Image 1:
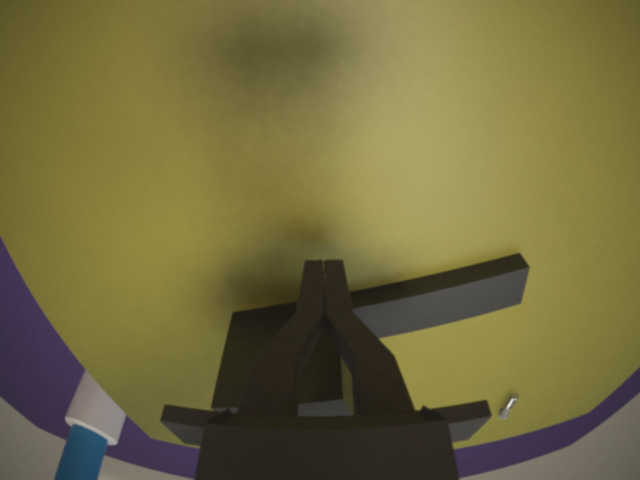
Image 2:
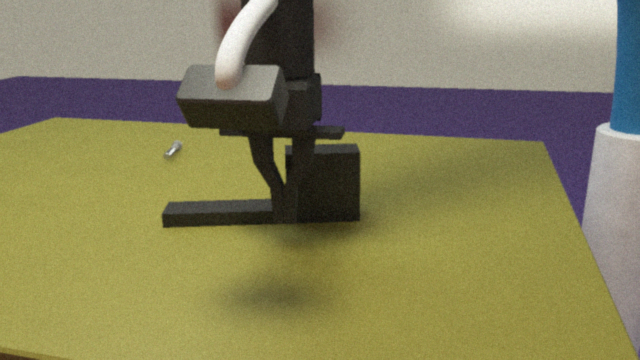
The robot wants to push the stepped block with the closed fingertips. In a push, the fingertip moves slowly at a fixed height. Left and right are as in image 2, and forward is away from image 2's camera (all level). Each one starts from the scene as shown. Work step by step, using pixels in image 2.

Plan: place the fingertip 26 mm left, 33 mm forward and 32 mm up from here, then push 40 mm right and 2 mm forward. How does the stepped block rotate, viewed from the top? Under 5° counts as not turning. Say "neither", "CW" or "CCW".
Center of mass: (297, 190)
Path: (253, 168) to (303, 167)
Looking along the push, its line passes 12 mm right of the center of mass.
Pushing on the right turns it counterclockwise.
Answer: CCW

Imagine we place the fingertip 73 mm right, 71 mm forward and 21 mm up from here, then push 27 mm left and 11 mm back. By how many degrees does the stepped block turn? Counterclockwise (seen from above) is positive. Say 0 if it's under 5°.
Center of mass: (297, 190)
Path: (373, 166) to (342, 170)
Looking along the push, its line passes 2 mm left of the center of mass.
That leaves almost no lever to turn it.
Answer: 0

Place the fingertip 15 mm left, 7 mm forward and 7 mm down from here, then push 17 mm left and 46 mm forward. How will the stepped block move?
Center of mass: (297, 190)
Path: (266, 226) to (251, 205)
Looking along the push, its line passes 36 mm left of the center of mass.
Pushing on the left turns it clockwise.
Answer: It slides, and turns clockwise by about 25° (seen from above).
